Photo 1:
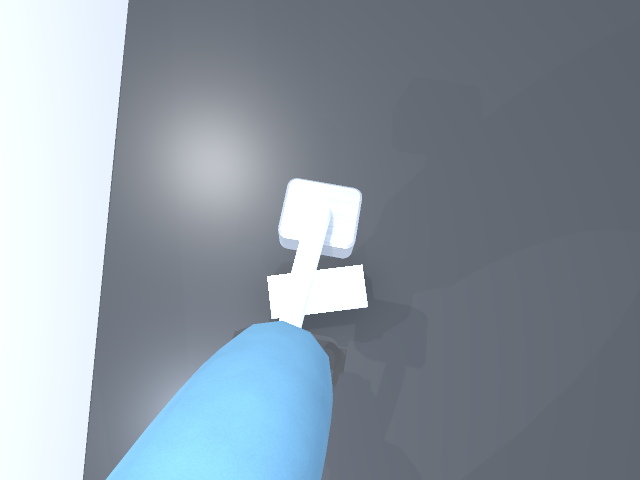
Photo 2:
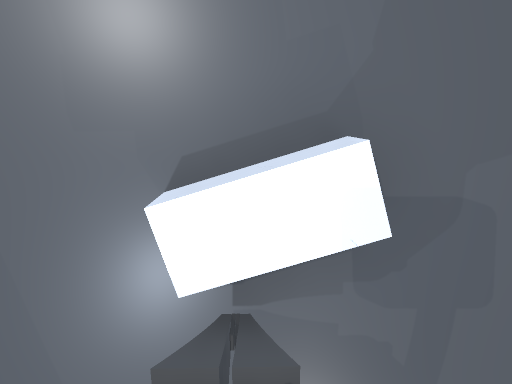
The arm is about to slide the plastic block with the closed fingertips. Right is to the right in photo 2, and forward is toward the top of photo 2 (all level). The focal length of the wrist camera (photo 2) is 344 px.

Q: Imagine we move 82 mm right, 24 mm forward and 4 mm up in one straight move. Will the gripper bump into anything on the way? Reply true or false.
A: false
